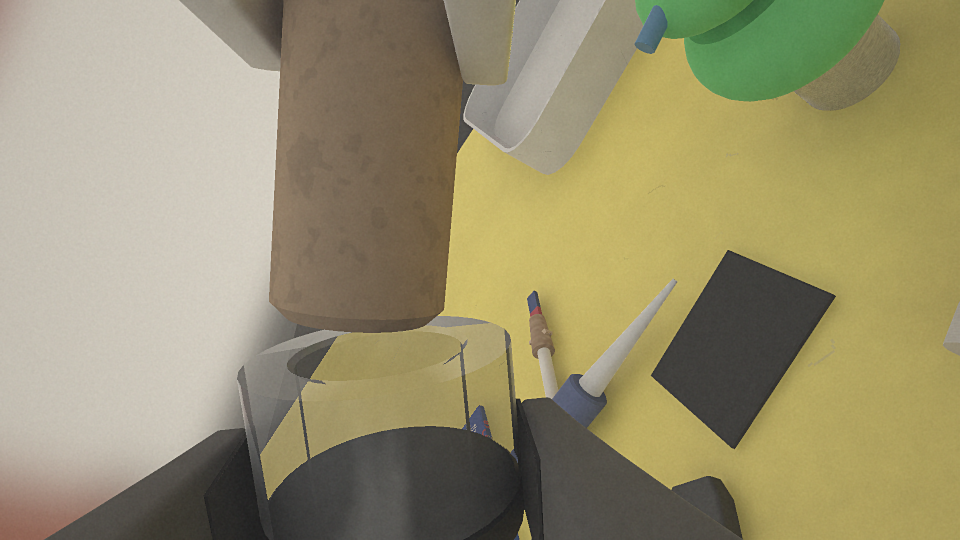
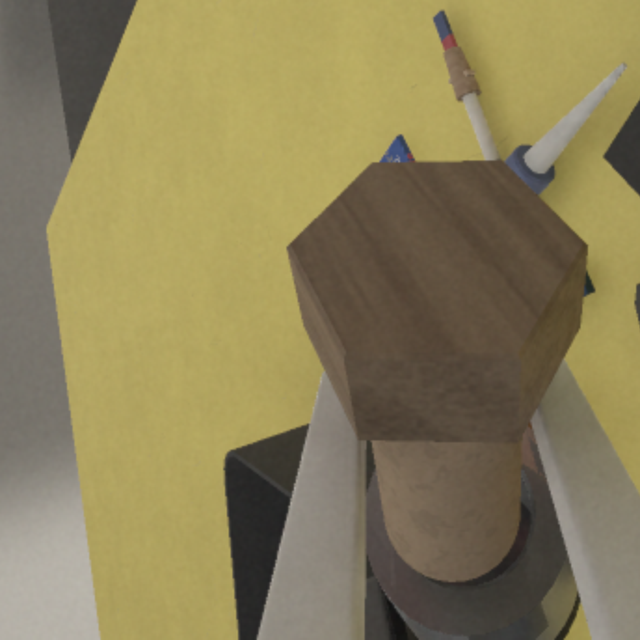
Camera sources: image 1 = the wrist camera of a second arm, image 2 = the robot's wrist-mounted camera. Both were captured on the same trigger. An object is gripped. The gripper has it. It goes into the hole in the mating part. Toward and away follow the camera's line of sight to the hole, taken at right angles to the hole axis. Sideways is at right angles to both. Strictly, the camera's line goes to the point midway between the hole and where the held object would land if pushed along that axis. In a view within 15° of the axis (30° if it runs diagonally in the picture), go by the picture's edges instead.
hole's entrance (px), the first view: (379, 348)
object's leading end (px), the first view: (358, 317)
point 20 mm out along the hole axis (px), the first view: (362, 204)
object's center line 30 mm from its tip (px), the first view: (373, 87)
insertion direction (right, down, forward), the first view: [0.08, 0.98, 0.16]
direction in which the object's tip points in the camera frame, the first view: [-0.09, 0.99, 0.10]
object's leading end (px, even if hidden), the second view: (451, 512)
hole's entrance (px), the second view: (464, 508)
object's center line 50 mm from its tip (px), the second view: (438, 315)
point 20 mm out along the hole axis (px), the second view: (442, 456)
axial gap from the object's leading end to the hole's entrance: 5.2 mm
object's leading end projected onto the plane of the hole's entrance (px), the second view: (457, 524)
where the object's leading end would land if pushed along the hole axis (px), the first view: (363, 354)
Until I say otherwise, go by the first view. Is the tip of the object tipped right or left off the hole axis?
left
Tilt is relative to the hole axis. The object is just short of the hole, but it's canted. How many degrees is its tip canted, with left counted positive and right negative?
+10°
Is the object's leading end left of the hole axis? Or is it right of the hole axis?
left
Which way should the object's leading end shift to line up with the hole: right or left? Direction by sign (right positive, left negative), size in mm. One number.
2.3
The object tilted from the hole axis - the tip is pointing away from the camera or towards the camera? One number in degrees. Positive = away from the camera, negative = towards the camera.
-1
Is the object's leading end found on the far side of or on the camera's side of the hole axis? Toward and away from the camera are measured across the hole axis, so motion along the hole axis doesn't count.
camera's side
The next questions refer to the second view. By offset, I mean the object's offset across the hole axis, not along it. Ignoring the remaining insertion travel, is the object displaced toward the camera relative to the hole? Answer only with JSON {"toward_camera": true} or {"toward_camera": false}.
{"toward_camera": true}
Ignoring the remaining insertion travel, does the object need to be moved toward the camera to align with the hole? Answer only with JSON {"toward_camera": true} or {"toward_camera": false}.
{"toward_camera": false}
